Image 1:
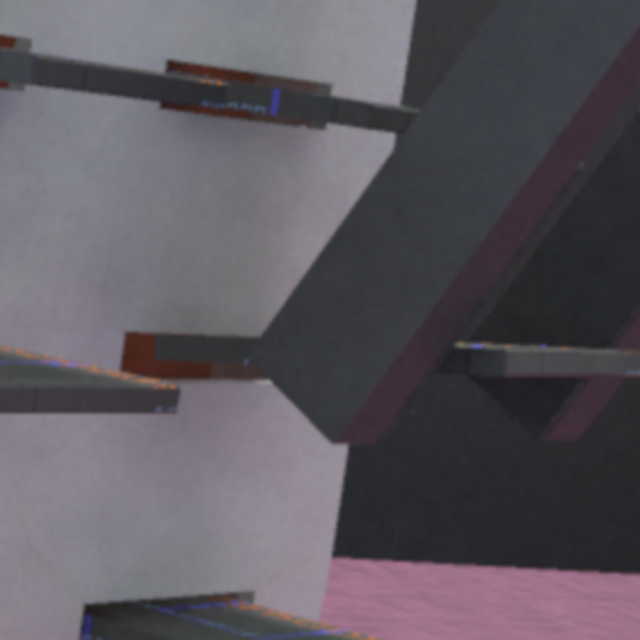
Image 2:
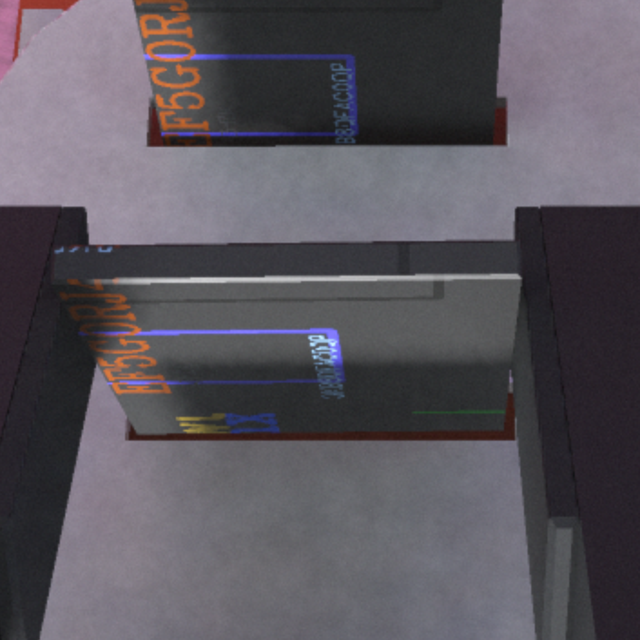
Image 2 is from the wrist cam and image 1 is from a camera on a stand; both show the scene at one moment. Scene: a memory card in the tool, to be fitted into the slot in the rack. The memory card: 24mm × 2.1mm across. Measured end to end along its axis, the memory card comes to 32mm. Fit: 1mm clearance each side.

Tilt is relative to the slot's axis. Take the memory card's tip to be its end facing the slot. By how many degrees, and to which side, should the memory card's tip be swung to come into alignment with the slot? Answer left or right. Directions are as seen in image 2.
1.7 degrees, left

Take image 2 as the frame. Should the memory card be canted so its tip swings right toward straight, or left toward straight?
Left

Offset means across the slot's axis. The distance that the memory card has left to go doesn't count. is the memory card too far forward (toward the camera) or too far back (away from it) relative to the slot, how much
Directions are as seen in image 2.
too far forward, 1.3 mm

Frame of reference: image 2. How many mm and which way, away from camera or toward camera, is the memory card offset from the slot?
1.3 mm toward the camera.

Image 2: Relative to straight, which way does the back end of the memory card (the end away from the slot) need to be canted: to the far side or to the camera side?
Far side
